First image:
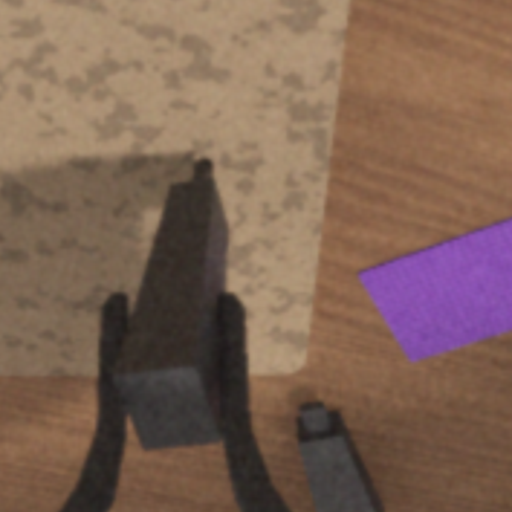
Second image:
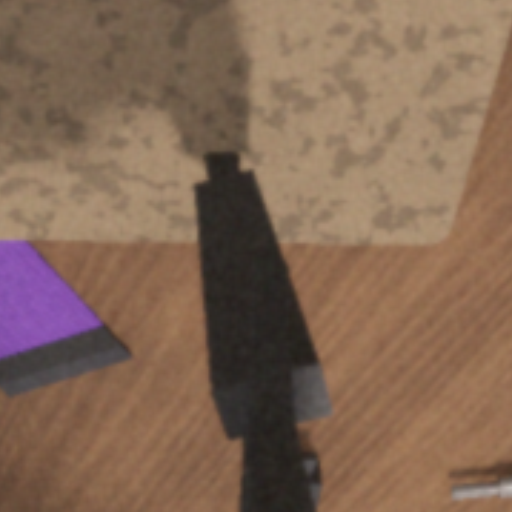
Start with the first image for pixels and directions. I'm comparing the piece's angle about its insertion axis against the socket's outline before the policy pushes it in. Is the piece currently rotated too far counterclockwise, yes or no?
Yes.
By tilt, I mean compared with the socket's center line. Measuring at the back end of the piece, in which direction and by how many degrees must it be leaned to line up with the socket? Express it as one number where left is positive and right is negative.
-6°
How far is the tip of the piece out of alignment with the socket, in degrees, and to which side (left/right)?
6 degrees, right
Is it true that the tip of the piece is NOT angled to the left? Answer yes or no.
yes
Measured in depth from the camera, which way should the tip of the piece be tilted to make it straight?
Toward the camera
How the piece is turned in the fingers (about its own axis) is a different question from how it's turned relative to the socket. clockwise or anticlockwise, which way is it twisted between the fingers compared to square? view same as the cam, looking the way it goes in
anticlockwise
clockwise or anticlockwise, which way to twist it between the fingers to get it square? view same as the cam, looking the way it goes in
clockwise
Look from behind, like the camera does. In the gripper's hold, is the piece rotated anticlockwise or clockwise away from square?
It's rotated anticlockwise by 15 degrees.
